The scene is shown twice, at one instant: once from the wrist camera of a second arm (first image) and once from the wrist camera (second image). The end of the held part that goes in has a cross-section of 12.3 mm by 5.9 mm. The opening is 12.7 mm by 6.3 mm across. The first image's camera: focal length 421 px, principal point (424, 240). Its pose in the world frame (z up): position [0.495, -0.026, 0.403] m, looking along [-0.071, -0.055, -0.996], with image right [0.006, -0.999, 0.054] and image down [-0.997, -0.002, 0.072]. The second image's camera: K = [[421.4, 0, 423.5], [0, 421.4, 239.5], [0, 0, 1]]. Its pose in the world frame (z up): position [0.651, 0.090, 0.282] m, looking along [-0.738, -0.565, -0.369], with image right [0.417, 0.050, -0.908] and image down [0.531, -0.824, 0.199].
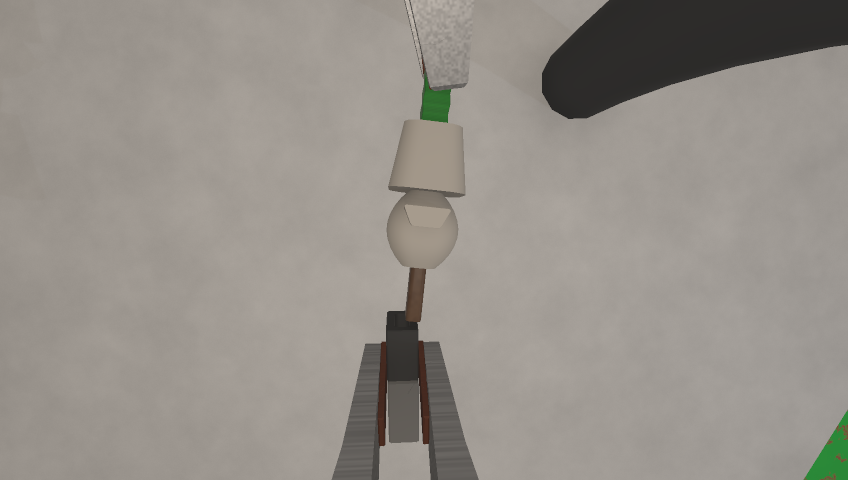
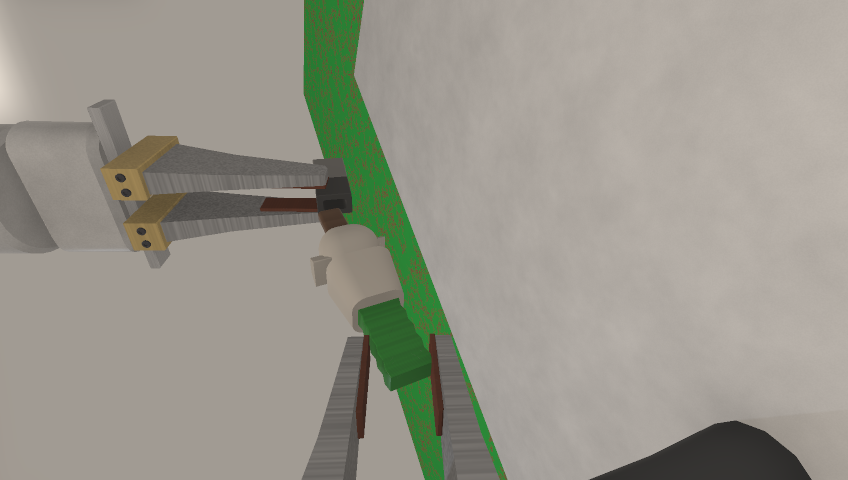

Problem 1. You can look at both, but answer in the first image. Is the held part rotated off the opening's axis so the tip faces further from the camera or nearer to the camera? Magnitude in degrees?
nearer, 12 deg

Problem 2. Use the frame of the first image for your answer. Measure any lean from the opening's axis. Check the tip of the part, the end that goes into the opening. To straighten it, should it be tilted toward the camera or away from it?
Away from it

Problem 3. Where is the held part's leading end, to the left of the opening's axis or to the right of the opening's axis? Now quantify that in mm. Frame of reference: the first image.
right, 4 mm

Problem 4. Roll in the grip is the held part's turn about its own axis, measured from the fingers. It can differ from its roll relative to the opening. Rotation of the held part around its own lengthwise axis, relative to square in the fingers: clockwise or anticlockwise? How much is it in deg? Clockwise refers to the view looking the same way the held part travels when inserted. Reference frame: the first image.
clockwise, 3 deg

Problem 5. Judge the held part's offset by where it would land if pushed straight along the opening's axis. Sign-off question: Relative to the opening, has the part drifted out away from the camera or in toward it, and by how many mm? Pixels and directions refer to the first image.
In toward the camera, 3 mm

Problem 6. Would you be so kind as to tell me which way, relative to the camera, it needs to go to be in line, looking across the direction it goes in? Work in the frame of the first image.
Away from the camera

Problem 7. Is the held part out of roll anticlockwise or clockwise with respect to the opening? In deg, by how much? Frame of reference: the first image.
0 deg

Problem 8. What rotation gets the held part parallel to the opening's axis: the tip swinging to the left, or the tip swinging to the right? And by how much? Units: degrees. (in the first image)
right, 7 deg

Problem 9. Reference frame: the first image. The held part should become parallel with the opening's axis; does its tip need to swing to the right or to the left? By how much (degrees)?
right, 7 deg

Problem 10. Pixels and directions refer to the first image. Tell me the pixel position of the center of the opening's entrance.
(401, 320)

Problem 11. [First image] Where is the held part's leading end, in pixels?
(412, 318)

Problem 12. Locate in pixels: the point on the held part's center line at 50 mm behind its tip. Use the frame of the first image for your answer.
(425, 190)

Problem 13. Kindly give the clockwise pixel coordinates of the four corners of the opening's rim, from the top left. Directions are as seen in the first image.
(394, 313), (409, 313), (410, 326), (393, 327)

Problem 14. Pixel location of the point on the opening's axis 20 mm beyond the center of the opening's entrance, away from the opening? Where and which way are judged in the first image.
(401, 272)

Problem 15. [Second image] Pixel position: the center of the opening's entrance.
(334, 204)

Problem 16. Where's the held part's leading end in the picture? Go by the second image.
(329, 213)

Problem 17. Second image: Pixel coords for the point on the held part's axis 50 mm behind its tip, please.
(359, 274)

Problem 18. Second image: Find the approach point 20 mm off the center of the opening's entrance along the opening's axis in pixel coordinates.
(337, 223)

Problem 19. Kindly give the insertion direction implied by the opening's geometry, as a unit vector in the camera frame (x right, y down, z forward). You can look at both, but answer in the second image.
[-0.25, -0.54, 0.80]

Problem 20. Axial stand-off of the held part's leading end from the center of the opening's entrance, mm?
2 mm

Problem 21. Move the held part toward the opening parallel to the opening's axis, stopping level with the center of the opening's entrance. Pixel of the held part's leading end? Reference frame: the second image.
(328, 211)

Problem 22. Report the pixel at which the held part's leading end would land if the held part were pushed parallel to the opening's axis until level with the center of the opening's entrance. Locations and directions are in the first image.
(412, 323)

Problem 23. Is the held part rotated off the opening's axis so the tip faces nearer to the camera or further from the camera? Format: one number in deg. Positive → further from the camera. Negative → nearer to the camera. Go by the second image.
-8

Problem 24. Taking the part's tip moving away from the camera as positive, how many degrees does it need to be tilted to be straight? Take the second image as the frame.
8°
